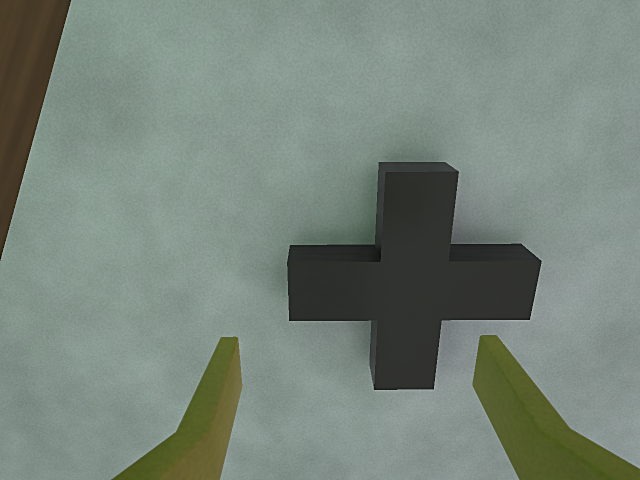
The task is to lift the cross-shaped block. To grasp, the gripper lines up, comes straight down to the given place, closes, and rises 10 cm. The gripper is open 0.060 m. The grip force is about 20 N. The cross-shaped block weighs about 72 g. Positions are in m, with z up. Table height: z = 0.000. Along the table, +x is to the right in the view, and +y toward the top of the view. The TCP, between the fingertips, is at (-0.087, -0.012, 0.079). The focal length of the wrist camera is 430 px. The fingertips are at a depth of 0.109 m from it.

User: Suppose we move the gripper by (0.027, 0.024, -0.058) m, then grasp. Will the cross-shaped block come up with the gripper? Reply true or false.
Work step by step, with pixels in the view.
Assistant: Open fingertips: (337, 205) and (504, 204)
Their height above the table: 0.021 m
Way in: clear.
Between the pads: nothing. They close 0.003 m short of it.
Answer: false
